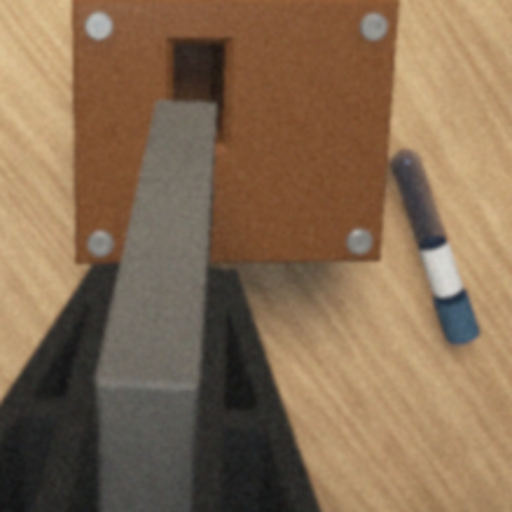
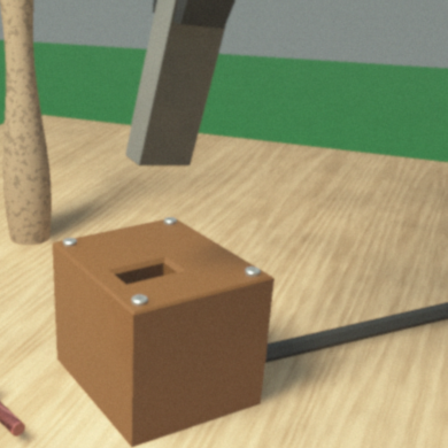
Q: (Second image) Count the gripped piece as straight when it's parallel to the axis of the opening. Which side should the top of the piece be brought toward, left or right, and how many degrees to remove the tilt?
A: Left, 11.0°

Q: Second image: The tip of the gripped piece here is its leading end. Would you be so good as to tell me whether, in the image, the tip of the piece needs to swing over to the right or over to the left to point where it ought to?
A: It needs to swing 11.0° over to the right.

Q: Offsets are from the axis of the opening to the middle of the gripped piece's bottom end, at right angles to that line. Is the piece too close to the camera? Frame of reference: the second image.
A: Yes.

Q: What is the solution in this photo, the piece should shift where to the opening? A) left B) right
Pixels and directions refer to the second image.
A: A

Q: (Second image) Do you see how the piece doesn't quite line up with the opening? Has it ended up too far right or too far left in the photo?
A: It's ended up too far right.

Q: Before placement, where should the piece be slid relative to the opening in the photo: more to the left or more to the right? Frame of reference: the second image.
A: It should be slid more to the left.
